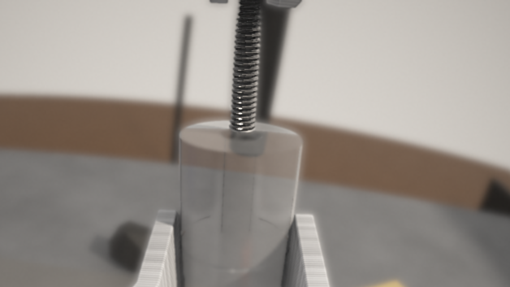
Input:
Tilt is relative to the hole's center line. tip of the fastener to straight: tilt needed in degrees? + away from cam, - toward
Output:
-6°

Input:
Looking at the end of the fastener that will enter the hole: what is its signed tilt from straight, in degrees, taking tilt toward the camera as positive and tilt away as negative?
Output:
-6°
